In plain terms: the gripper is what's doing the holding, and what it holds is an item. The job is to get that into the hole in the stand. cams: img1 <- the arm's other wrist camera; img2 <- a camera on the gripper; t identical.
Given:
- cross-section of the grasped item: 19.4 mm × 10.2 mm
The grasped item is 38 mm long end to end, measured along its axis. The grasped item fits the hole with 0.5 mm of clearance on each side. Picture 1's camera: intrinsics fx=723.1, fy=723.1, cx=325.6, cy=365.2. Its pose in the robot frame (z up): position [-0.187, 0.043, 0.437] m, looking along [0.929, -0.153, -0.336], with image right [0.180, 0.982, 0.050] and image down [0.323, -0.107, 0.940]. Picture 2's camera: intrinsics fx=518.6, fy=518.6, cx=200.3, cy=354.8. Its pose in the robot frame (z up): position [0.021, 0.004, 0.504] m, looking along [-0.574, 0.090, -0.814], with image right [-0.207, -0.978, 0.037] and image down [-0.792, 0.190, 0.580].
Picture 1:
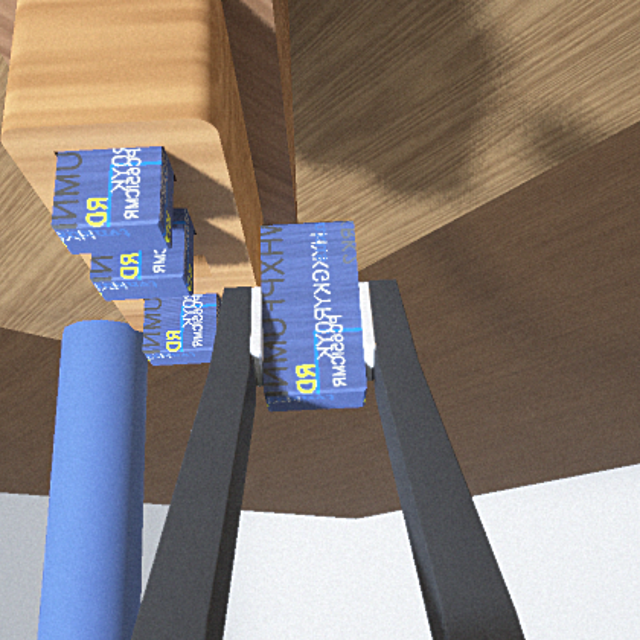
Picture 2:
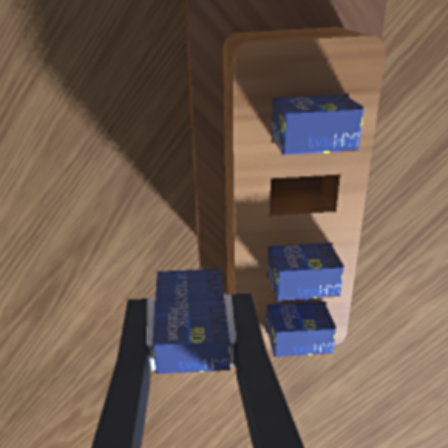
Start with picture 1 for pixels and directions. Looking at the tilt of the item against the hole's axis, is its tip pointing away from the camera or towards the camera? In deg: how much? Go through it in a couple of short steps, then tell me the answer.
If it were straight, the item would be seen about 60° from end-on
It's seen about 58° from end-on
Its rear end leans 60 - 58 = 2° towards the camera, so its tip points away from the camera
=> Away, 2°
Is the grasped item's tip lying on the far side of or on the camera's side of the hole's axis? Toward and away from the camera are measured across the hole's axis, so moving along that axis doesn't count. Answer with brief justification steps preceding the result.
Picture 1: tip at (307, 234), hole at (167, 268)
Picture 2: tip at (189, 283), hole at (304, 195)
Let g be the gap along the axis, d the offset away from picture 1's camera, and s the offset to the right in picture 1
s ≈ 32.0 mm
In picture 1 it looks -8.7 mm out along the axis: 0.89 g + 0.46 d - 0.04 s = -8.7
In picture 2 it looks 2.8 mm out along the axis: 0.38 g - 0.7 d - 0.61 s = 2.8
Solving: g = 6.4 mm, d = -28.4 mm
=> Camera's side
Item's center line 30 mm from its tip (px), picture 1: (314, 364)
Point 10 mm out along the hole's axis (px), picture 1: (166, 305)
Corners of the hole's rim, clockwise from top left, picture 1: (119, 259), (204, 255), (212, 276), (132, 280)
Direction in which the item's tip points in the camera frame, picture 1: [-0.05, -0.93, 0.37]
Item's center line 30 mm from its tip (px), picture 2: (191, 340)
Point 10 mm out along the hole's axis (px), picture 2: (311, 207)
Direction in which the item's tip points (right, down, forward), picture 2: [-0.04, -0.61, 0.79]
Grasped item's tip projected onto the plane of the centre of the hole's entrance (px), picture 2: (188, 274)
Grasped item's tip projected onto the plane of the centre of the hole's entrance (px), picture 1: (306, 209)
